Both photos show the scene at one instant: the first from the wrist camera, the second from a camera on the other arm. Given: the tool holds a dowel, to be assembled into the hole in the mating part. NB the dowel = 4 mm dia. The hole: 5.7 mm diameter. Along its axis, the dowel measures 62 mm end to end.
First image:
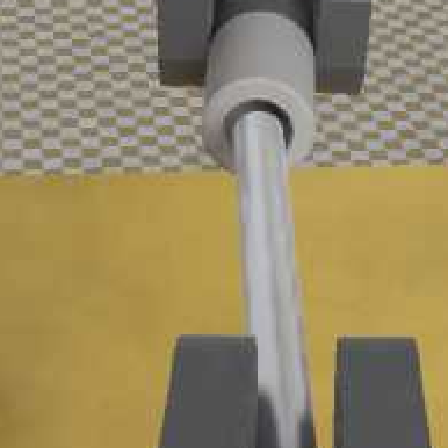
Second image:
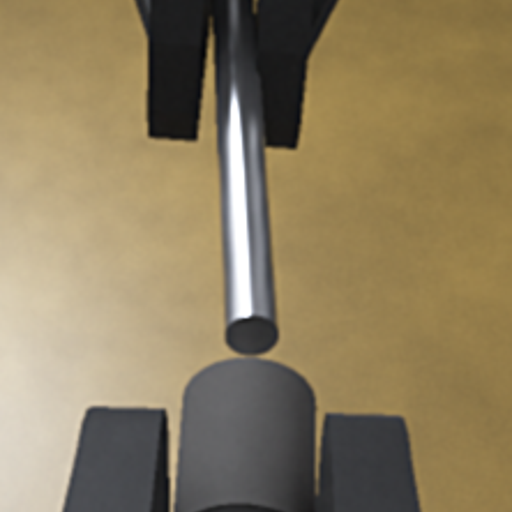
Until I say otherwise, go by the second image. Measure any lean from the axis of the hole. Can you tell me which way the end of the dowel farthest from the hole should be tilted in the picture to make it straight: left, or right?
Right

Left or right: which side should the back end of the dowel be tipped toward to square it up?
Right

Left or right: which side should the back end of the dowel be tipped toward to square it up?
Right

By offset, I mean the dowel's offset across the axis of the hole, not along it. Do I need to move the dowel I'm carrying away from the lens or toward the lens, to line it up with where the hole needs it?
I need to move it away from the lens.

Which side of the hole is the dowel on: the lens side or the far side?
the lens side

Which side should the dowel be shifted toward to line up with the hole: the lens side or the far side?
the far side

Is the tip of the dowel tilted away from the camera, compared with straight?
No

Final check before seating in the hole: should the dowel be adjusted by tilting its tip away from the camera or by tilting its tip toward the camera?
It should be adjusted by tilting its tip 3° away from the camera.

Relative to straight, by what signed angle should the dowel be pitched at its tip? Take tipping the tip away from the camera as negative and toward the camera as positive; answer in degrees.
-3°
